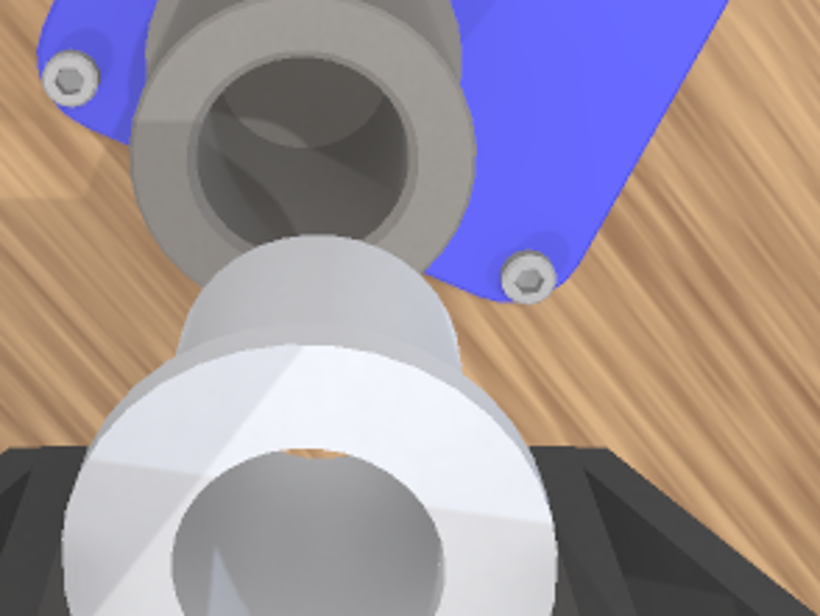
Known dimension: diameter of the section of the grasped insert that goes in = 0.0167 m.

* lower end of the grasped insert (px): [318, 365]
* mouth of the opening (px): [302, 162]
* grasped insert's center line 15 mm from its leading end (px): [310, 521]
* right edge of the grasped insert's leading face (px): [459, 367]
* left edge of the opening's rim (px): [195, 162]
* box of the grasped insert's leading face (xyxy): [178, 235, 459, 489]
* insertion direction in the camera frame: [0.00, -0.26, 0.97]
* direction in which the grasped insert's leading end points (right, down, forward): [0.03, -0.24, 0.97]
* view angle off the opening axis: 21°
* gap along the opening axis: 32.2 mm
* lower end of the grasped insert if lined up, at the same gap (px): [300, 358]
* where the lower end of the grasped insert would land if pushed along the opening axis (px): [315, 167]
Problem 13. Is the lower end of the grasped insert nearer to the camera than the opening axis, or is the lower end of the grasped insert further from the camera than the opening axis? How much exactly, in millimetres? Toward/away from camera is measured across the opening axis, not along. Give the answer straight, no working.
further, 0.5 mm
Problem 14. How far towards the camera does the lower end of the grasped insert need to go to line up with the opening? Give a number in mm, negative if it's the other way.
0.5
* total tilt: 2°
